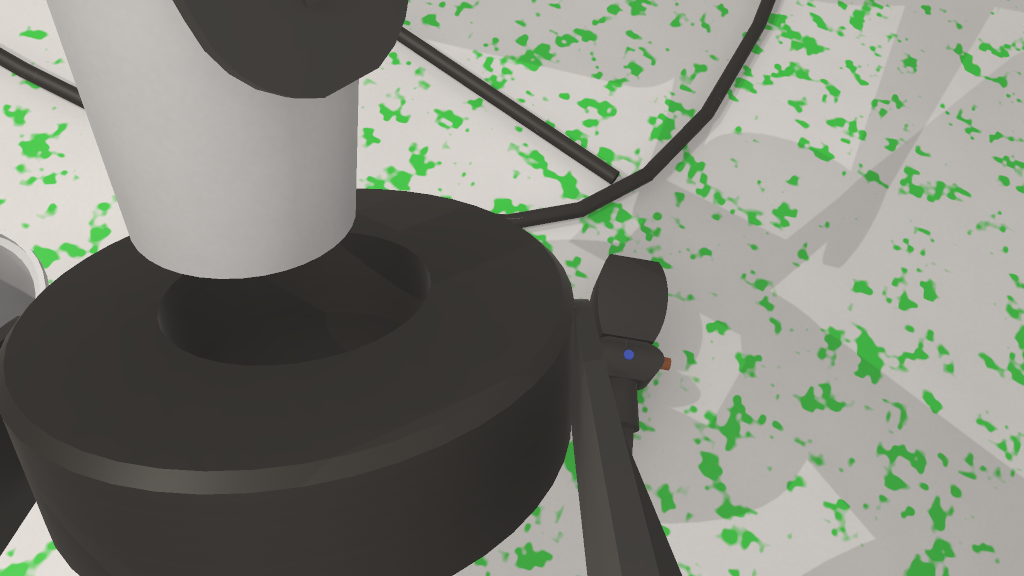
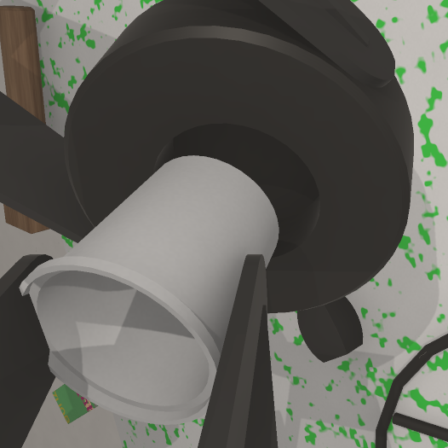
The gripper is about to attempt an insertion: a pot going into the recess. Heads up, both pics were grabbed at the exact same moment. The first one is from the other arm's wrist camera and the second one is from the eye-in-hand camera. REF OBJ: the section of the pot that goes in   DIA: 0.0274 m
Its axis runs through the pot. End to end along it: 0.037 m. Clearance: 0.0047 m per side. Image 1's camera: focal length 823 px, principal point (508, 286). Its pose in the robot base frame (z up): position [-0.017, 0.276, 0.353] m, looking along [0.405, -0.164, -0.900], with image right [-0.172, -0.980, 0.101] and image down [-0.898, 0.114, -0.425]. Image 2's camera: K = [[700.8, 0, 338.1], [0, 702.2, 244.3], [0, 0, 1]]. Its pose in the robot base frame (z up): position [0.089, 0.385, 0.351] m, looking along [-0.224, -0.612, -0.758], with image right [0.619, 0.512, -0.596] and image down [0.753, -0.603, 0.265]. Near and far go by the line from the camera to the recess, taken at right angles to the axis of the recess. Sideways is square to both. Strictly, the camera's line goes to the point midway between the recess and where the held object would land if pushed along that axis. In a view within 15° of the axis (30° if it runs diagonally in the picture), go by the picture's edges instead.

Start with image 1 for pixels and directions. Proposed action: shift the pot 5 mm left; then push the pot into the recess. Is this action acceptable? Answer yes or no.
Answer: No. That move goes the wrong way. Tilt the pot's tail end 2° left and 9° away from the camera, pivoting on its leading end. Move the pot 5 mm right. Then slide it straight in.
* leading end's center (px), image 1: (245, 212)
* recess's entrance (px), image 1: (297, 289)
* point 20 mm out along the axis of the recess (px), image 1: (275, 152)
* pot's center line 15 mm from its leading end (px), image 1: (228, 102)
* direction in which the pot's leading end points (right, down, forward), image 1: [-0.07, 0.79, 0.61]
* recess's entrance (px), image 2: (236, 197)
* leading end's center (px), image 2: (213, 216)
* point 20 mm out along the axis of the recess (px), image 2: (212, 258)
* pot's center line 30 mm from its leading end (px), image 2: (138, 320)
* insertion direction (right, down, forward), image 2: [0.12, -0.65, 0.75]
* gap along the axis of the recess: 14 mm
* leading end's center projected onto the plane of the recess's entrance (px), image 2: (229, 175)
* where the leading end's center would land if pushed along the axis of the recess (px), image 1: (263, 306)
